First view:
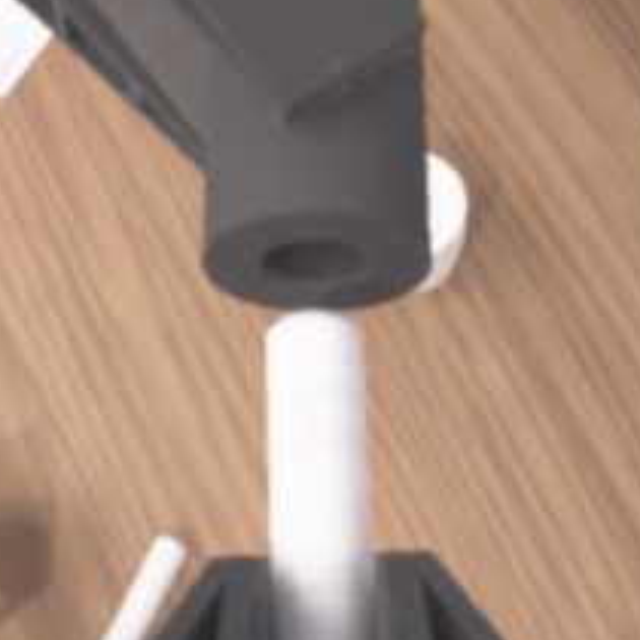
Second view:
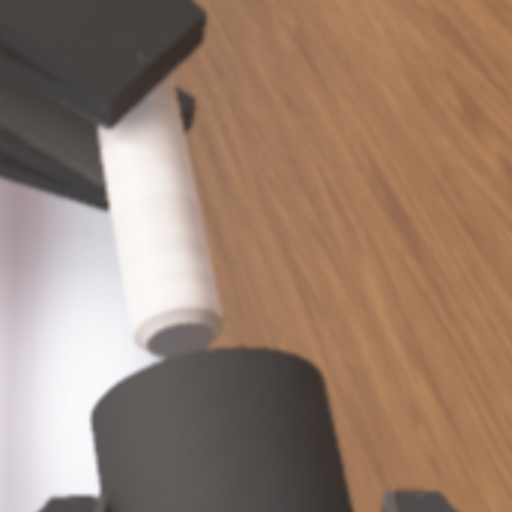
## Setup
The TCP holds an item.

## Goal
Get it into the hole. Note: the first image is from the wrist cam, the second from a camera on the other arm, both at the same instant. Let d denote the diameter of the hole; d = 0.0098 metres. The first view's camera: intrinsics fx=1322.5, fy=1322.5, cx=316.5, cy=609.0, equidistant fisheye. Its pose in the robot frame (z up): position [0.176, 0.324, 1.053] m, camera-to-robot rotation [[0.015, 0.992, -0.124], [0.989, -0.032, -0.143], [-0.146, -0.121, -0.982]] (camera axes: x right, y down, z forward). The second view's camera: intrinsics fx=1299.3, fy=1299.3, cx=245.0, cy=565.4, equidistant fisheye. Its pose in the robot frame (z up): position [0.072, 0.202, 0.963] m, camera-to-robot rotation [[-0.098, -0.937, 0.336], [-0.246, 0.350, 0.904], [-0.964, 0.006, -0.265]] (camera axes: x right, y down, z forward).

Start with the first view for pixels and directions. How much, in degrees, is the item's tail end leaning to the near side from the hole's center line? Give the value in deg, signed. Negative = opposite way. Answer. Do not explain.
0
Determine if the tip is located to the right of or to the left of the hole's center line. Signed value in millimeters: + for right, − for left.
-0.3
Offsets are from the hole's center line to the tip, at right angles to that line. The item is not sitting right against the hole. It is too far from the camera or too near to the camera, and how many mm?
Too near to the camera, by 1.5 mm.
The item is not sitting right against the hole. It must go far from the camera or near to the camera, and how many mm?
Far from the camera, by 1.5 mm.
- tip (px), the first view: (314, 326)
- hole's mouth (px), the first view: (317, 266)
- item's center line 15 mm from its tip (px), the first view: (319, 476)
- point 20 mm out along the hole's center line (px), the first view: (318, 460)
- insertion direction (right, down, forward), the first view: [0.00, -0.98, 0.20]
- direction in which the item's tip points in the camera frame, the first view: [-0.03, -0.98, 0.21]
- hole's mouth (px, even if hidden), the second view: (207, 406)
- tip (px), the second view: (180, 341)
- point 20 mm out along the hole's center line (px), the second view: (176, 231)
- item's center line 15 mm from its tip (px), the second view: (156, 216)
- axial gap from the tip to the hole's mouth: 7.1 mm
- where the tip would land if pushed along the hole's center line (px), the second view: (191, 406)
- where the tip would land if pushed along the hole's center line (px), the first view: (314, 259)
